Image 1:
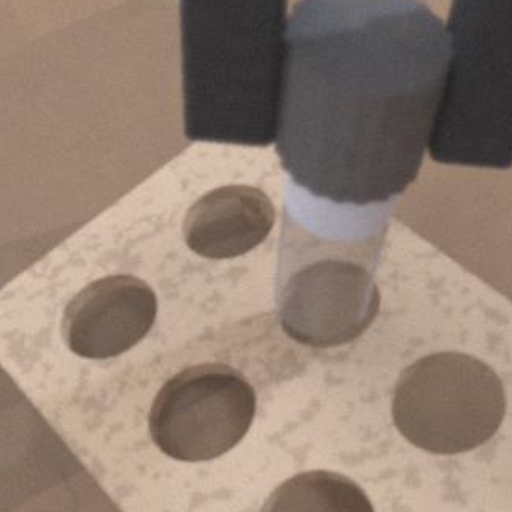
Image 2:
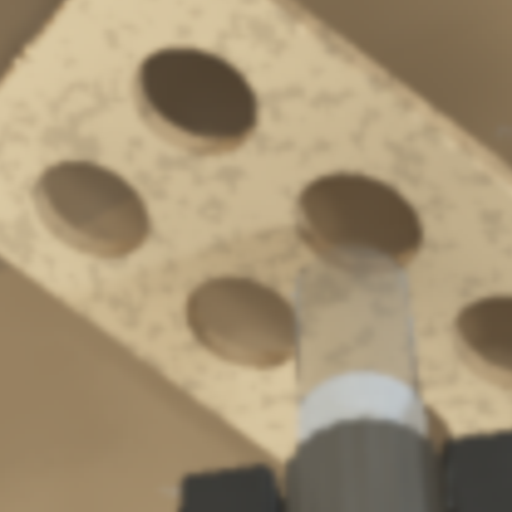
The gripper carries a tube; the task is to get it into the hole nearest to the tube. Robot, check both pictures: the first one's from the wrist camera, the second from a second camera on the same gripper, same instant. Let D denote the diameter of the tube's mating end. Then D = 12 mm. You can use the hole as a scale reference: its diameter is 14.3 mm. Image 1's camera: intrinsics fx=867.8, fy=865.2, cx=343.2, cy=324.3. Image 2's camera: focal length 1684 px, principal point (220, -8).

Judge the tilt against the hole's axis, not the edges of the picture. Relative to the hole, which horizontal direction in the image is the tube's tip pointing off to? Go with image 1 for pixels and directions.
Left
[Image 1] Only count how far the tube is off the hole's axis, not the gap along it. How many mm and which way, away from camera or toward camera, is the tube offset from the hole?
3.5 mm toward the camera.
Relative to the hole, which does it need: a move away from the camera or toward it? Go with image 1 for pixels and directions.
away
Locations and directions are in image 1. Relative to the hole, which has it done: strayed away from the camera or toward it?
toward
